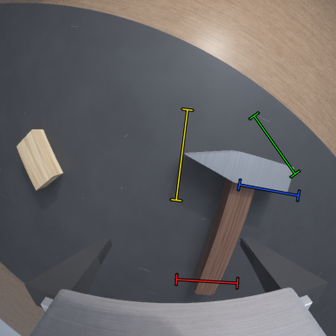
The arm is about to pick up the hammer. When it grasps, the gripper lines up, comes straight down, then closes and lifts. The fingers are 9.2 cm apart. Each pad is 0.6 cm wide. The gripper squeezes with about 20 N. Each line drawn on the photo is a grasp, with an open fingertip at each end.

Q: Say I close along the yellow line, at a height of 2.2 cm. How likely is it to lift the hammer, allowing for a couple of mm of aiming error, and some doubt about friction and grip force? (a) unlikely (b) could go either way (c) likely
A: a
